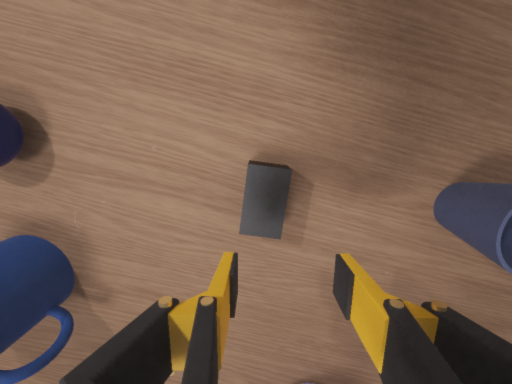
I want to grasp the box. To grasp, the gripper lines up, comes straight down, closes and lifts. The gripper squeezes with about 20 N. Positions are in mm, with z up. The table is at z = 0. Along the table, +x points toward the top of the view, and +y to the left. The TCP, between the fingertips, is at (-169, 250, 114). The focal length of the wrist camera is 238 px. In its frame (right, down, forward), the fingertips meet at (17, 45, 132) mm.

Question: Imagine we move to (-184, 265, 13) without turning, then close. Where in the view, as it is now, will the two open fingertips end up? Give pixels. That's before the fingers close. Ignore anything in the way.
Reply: (232, 230) and (286, 231)

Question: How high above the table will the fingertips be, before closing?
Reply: 13 mm

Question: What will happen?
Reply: It's held firmly, and lifts cleanly.
